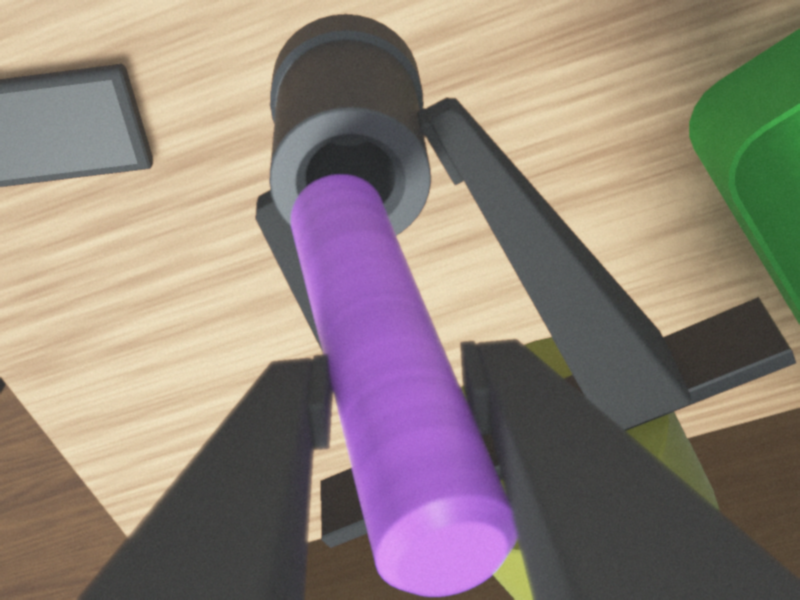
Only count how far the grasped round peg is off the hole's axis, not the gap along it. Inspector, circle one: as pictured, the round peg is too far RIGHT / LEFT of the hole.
Left
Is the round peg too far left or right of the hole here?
left
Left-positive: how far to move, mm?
-3.0 mm
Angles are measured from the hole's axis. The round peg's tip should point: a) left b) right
b
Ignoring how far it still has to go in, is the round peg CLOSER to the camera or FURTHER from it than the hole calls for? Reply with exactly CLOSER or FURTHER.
FURTHER
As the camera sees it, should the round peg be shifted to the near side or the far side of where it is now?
the near side
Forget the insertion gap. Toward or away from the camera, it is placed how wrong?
Too far away from the camera
